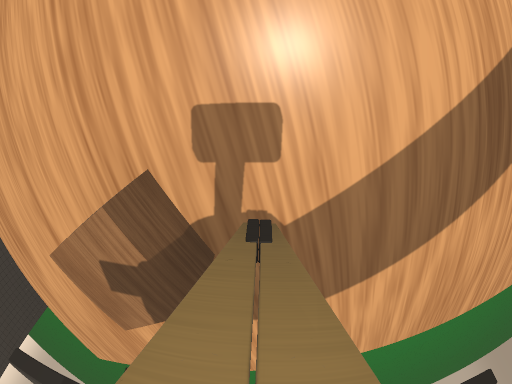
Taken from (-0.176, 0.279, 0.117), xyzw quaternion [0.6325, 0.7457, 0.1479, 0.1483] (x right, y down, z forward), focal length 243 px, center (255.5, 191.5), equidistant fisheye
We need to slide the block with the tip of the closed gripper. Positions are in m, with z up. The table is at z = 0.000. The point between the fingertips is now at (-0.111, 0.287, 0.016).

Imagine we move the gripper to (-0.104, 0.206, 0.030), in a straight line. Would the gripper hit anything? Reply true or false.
true

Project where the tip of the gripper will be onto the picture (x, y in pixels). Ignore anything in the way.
(100, 226)

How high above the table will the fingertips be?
0.030 m

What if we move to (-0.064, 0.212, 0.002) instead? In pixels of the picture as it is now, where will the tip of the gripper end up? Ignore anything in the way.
(139, 255)

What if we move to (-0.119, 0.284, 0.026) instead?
(254, 225)
